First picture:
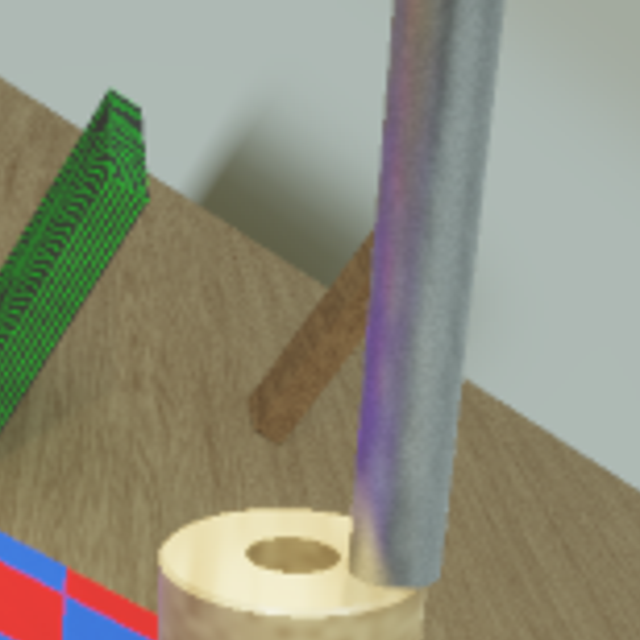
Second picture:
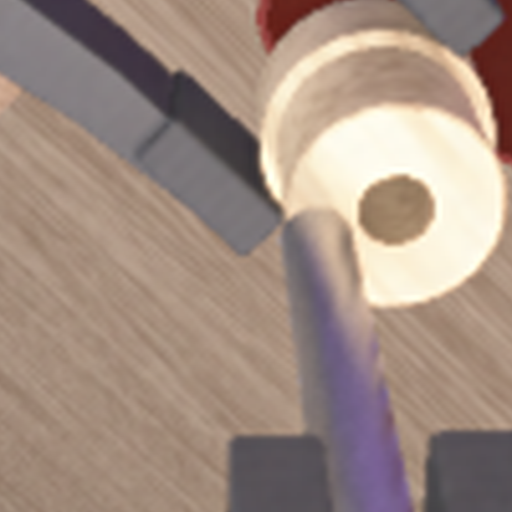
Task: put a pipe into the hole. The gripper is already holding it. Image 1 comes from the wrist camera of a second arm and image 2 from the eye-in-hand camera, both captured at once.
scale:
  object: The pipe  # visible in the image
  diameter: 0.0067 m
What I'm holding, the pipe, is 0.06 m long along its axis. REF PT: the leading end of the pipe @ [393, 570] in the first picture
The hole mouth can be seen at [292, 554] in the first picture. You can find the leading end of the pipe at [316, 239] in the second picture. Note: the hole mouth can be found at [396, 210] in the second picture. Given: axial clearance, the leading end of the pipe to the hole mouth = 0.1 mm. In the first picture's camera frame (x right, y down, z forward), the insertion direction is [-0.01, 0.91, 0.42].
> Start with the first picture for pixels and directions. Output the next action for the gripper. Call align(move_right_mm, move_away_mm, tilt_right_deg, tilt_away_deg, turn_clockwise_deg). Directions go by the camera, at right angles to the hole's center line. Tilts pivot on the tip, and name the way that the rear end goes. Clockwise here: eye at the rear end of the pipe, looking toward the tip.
align(-7.5, 1.9, 0, 0, 0)
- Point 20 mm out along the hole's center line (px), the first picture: [308, 289]
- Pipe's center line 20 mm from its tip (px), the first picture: [420, 297]
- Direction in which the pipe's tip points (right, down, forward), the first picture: [-0.01, 0.91, 0.42]
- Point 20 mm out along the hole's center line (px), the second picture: [426, 316]
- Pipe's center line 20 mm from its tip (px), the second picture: [335, 349]
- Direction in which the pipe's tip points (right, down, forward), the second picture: [-0.04, -0.48, 0.88]
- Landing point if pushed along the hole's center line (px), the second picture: [316, 238]
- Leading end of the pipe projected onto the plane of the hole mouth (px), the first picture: [393, 572]
